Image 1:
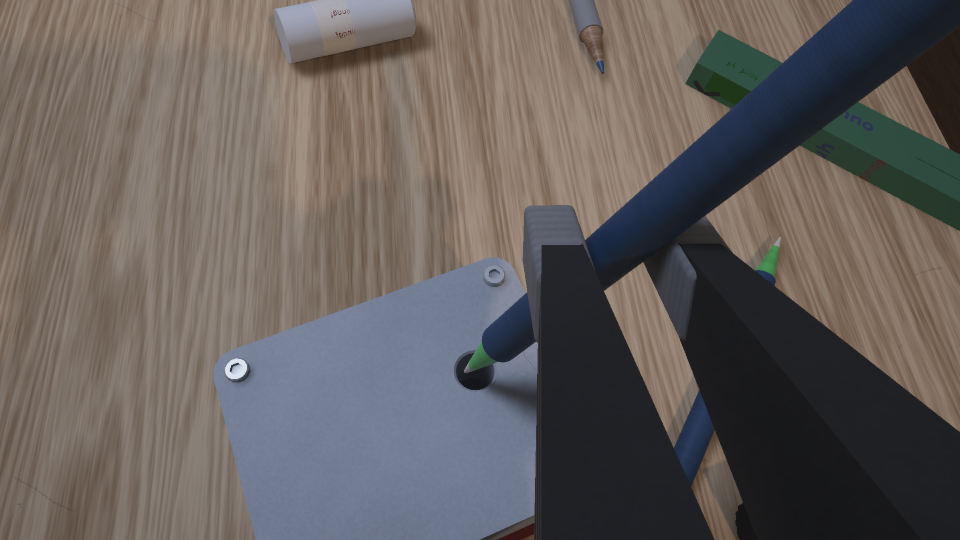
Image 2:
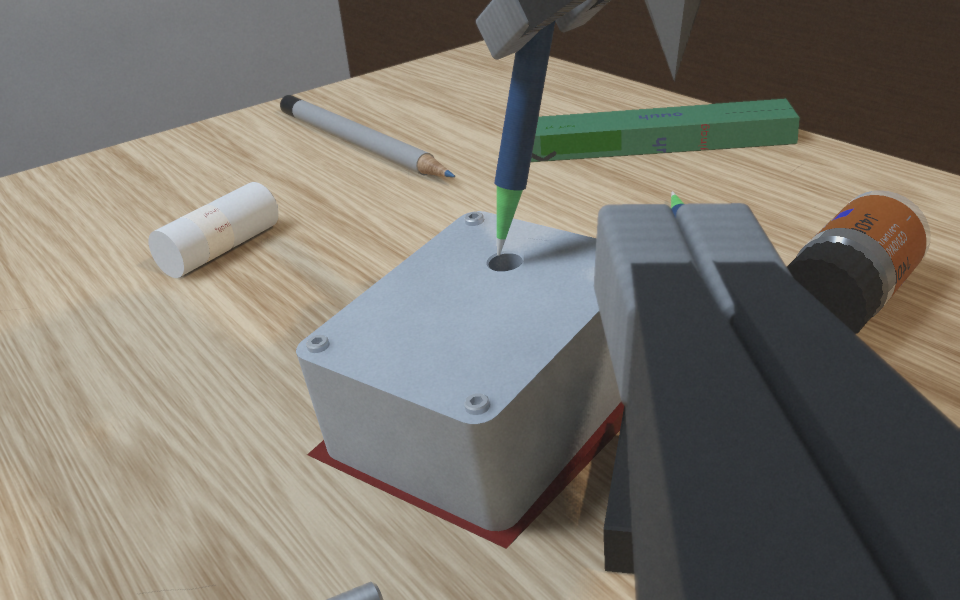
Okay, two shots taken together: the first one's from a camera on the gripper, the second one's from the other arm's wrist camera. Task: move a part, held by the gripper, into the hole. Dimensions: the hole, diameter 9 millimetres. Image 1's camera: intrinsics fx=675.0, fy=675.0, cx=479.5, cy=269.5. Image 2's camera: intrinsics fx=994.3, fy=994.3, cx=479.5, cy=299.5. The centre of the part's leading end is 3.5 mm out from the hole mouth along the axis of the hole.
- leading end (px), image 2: x=498, y=255
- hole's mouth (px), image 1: x=475, y=370
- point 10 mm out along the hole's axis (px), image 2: x=500, y=228
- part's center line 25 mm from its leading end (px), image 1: x=513, y=332
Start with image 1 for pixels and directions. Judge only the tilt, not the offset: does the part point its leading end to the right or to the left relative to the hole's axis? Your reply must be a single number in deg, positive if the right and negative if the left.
-20
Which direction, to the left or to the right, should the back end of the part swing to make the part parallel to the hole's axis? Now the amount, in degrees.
20 degrees left
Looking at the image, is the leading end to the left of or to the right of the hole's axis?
left
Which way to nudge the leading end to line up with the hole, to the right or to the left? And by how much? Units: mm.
2 mm right
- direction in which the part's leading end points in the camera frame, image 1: [-0.39, 0.43, 0.81]
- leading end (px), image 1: x=465, y=371
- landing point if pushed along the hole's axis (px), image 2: x=500, y=266
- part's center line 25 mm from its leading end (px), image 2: x=514, y=161
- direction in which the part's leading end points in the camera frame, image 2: [-0.15, 0.91, 0.38]
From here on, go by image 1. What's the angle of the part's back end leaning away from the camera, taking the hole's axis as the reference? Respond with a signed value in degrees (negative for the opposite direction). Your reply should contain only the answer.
4
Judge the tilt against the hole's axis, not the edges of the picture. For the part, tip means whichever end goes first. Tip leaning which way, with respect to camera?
Toward the camera.
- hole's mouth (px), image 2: x=505, y=260
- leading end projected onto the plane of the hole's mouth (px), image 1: x=465, y=376
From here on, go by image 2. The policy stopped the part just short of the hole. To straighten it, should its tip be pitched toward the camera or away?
Its tip should be pitched away from the camera.
